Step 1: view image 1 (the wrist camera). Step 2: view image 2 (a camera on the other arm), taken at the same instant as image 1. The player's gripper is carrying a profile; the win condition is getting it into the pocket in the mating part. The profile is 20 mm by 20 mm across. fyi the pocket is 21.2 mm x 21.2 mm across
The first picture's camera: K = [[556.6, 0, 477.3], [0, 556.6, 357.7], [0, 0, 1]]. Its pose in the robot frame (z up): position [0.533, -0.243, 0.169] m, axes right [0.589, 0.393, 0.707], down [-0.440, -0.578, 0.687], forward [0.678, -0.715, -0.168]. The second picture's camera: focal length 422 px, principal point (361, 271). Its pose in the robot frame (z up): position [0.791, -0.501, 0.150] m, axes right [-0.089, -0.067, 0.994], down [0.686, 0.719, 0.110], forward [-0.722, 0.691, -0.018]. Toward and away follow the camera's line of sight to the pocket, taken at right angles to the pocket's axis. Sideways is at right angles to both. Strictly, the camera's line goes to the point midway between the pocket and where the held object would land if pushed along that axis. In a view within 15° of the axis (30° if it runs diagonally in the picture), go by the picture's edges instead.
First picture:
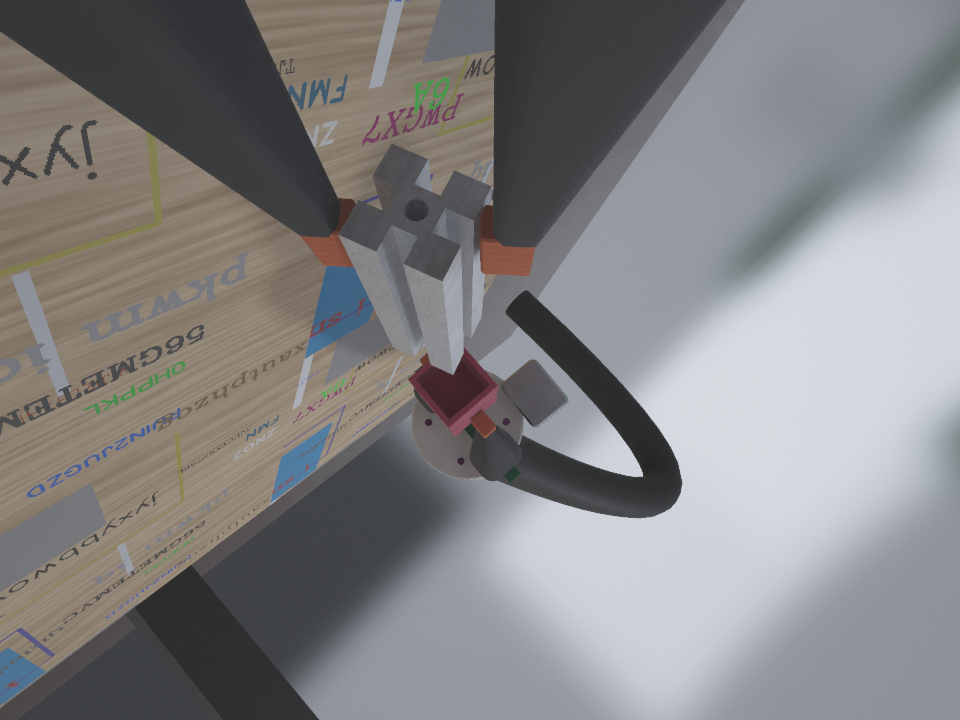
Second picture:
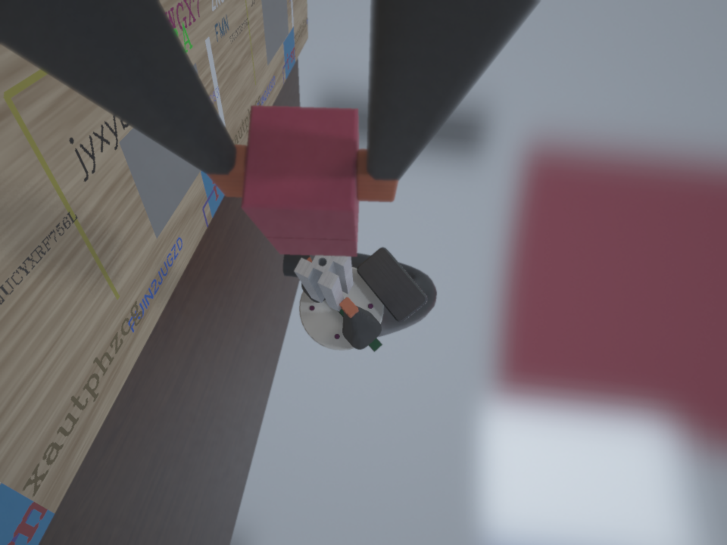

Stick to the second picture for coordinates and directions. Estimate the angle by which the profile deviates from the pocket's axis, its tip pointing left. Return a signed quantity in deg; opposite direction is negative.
-1
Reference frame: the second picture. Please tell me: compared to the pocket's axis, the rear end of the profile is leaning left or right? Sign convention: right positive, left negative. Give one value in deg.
-1
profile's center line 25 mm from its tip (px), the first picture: (432, 303)
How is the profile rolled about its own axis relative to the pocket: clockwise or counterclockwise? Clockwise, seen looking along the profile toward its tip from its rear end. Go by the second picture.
counterclockwise
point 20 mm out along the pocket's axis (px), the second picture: (325, 235)
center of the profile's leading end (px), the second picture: (322, 261)
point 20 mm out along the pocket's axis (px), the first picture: (449, 372)
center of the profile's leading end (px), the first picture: (437, 331)
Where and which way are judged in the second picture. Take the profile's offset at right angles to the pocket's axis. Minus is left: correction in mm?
5.5 mm
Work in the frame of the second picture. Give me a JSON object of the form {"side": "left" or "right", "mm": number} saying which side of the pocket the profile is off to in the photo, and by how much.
{"side": "left", "mm": 5.5}
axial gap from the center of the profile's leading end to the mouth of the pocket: 58.2 mm
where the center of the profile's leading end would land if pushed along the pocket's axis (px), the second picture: (306, 225)
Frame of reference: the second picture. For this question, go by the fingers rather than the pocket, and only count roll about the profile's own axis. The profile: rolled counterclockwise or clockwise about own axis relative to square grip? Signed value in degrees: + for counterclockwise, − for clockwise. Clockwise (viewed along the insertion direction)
-22
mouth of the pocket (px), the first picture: (452, 382)
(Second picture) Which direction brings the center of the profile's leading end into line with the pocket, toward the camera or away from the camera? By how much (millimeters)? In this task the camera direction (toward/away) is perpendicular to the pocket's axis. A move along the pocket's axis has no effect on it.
0.4 mm away
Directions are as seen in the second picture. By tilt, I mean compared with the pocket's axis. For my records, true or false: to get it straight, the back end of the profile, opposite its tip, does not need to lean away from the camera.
False
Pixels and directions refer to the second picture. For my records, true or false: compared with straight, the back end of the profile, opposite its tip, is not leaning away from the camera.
True
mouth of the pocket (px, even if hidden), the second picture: (320, 219)
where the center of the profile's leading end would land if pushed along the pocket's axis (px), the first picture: (449, 369)
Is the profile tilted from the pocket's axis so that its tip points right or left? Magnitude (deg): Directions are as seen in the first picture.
2° left
